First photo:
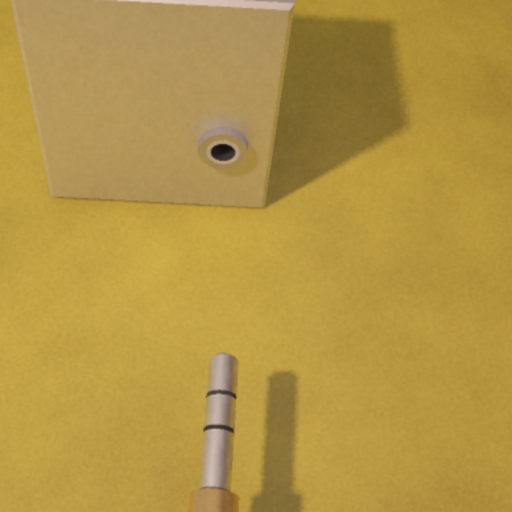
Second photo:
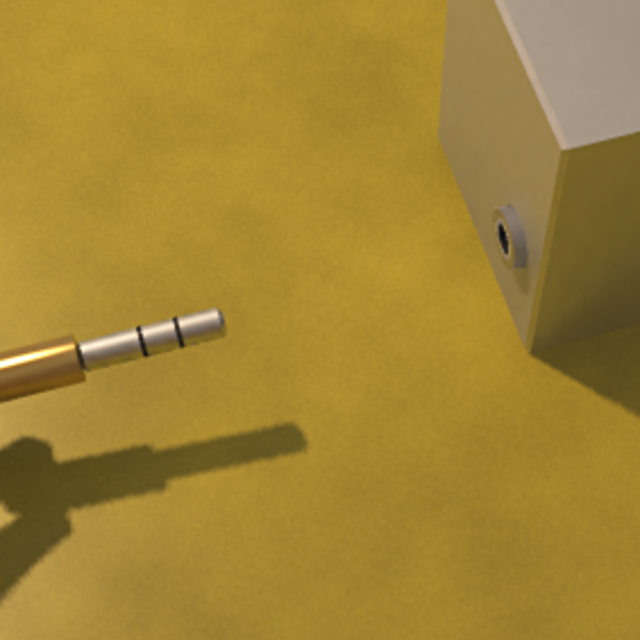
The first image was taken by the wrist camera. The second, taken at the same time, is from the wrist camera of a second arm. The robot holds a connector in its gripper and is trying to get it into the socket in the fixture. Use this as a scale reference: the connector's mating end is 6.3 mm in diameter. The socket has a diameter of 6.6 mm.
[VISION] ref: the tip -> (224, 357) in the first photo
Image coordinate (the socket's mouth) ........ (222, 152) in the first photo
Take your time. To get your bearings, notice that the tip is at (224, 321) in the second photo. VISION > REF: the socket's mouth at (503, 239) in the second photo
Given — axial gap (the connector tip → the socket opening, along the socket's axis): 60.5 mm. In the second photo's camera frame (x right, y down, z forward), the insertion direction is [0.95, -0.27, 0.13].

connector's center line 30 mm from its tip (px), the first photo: (214, 496)
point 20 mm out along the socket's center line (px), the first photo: (220, 211)
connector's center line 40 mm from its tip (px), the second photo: (30, 370)
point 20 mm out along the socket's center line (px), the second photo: (412, 263)
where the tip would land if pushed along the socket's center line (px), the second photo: (506, 247)
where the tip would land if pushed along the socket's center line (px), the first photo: (230, 153)
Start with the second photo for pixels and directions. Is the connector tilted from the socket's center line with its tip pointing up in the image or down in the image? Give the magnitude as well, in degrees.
0°
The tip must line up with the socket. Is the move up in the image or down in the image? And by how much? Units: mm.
up, 2 mm
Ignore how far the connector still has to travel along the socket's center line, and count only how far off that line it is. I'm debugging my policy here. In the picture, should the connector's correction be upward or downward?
Upward
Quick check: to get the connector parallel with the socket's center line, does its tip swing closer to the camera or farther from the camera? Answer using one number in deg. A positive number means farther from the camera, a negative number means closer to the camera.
3
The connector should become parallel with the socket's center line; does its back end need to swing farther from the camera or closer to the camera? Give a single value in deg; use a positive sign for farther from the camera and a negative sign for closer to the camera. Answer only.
-3
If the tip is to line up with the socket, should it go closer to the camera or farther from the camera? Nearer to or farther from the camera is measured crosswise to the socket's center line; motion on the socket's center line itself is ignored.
farther
